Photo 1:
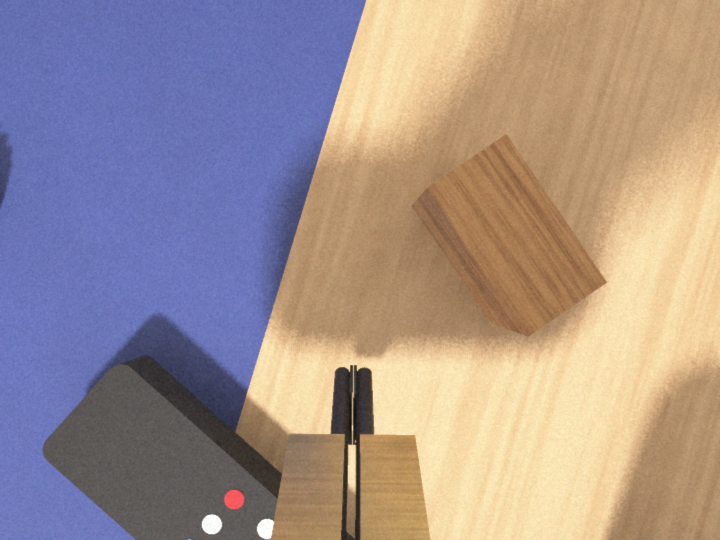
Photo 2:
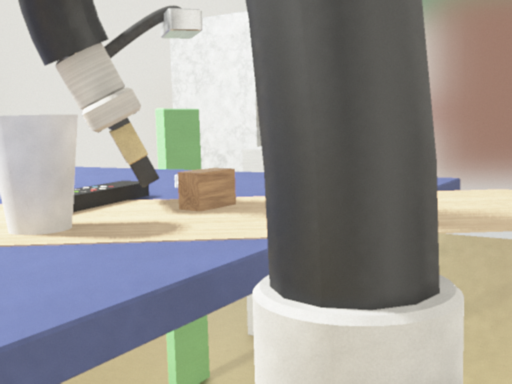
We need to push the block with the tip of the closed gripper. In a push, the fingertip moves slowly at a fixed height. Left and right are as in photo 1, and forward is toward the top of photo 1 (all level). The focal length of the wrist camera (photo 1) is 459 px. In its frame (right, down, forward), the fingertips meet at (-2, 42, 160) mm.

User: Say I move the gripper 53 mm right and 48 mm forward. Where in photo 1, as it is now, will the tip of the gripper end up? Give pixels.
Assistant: (505, 252)

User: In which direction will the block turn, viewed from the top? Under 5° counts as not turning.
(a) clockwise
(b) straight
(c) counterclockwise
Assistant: c
